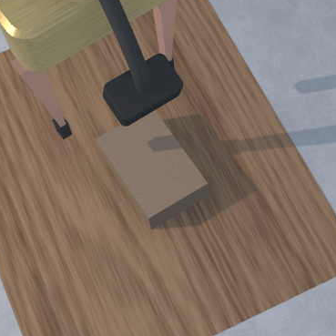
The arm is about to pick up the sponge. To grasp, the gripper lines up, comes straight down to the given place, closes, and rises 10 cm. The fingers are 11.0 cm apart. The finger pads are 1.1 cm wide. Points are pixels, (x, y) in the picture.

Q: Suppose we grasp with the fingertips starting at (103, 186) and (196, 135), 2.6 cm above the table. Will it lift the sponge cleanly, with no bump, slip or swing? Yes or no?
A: Yes
